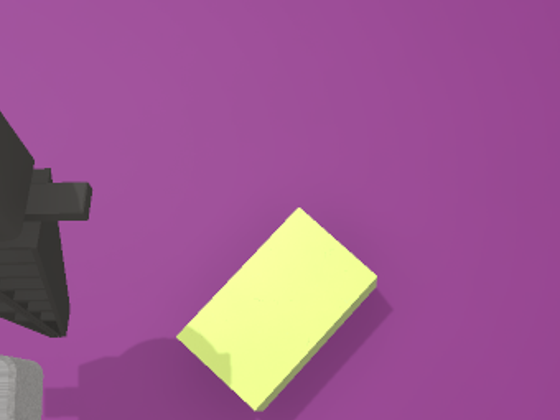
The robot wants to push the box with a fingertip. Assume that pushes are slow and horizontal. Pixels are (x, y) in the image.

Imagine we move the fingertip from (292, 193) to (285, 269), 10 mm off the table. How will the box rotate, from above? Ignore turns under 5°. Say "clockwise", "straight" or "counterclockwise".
clockwise
